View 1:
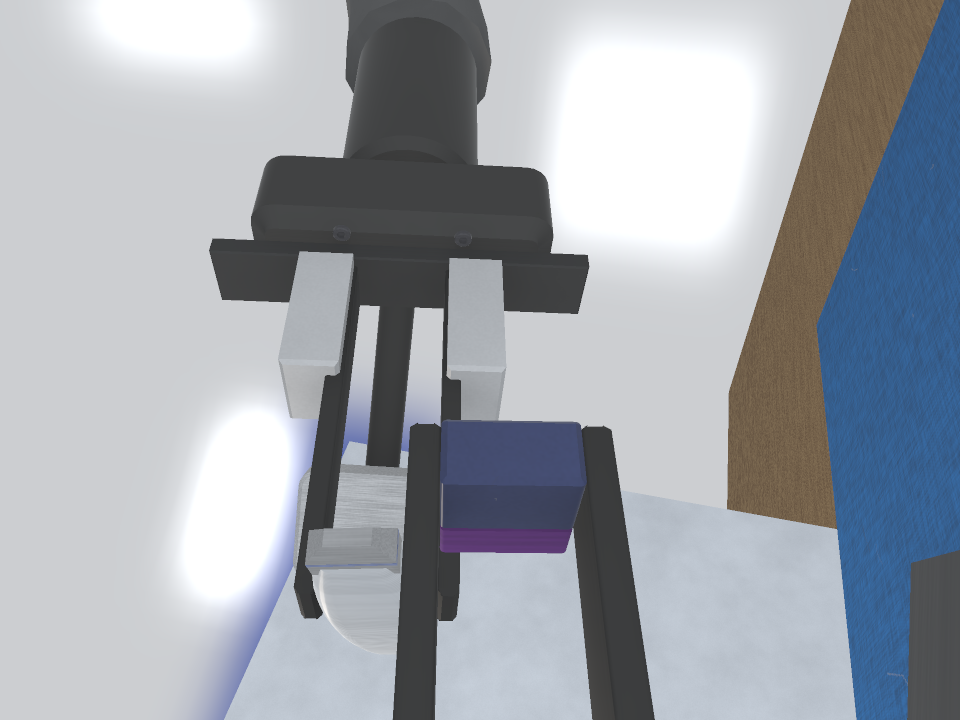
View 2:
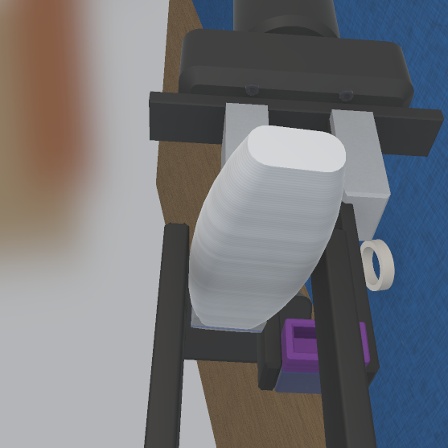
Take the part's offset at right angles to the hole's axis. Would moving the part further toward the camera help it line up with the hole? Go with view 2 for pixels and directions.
No

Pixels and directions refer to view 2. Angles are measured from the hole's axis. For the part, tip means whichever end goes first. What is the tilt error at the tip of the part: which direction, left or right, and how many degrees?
Left, 6°

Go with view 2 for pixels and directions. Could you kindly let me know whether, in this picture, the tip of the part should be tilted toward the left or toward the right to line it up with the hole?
The tip should be tilted toward the right.

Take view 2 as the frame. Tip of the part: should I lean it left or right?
Right.

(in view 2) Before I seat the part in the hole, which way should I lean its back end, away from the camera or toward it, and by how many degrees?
Away from the camera, by 3 degrees.

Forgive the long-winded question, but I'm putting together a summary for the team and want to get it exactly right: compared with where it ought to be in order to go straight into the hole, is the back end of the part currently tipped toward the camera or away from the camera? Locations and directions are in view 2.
Toward

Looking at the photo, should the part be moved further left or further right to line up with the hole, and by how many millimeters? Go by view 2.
Further right, 25.2 mm
